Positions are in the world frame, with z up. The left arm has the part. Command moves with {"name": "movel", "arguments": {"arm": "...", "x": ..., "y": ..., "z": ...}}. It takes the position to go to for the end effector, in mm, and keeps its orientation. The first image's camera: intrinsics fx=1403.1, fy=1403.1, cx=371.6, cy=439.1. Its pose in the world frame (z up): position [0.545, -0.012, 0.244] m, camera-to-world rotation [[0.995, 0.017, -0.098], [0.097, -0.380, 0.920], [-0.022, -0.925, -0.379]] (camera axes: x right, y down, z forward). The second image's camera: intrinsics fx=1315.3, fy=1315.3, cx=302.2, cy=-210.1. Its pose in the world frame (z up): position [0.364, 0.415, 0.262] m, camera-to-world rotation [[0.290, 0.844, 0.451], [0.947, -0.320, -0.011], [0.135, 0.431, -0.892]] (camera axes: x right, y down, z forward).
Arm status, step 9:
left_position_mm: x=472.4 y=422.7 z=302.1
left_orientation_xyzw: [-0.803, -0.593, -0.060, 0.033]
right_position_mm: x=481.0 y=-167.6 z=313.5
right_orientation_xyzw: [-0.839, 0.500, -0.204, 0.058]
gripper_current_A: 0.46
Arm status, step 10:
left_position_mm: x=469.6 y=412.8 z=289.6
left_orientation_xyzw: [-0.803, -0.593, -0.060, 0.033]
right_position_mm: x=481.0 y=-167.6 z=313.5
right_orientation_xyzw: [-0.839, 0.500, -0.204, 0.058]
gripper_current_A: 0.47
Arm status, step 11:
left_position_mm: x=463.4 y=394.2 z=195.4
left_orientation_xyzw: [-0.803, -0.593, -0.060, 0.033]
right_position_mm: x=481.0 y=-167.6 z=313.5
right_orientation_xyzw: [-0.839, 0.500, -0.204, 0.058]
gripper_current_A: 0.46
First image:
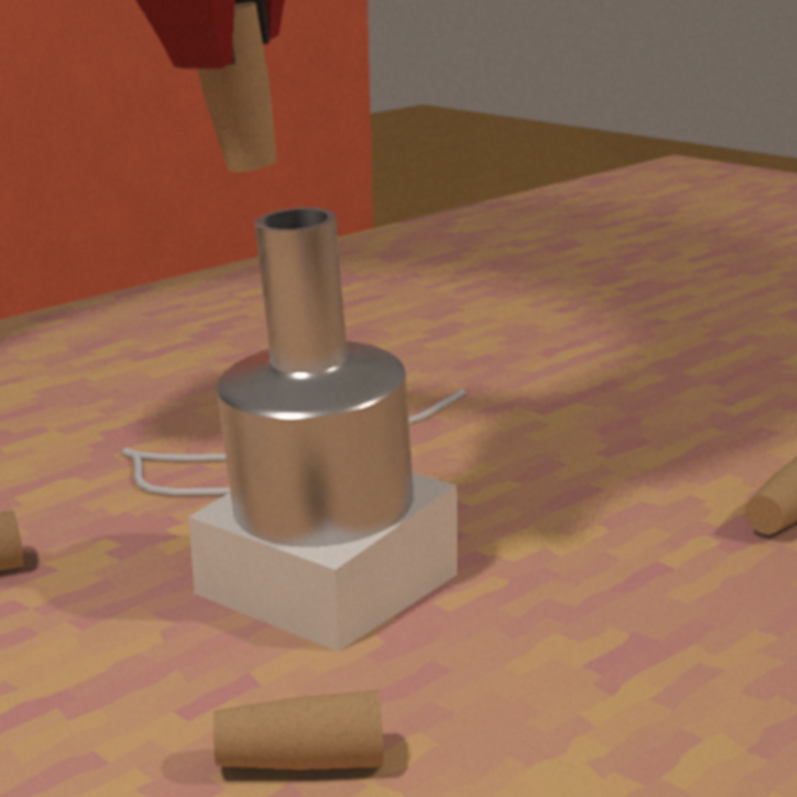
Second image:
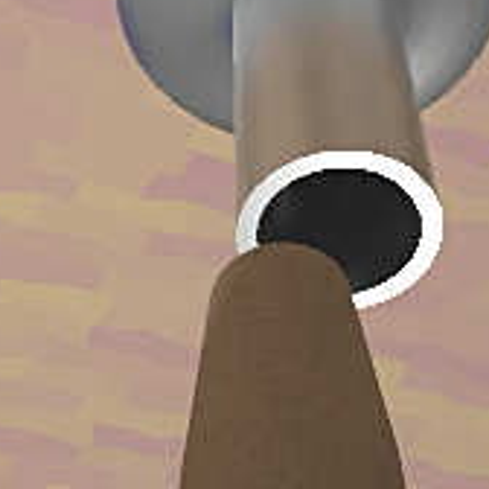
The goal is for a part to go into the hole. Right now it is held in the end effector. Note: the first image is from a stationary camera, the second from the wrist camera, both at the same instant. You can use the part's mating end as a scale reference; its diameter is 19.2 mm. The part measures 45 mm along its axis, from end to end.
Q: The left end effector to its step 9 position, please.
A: {"name": "movel", "arguments": {"arm": "left", "x": 472.4, "y": 422.7, "z": 302.1}}
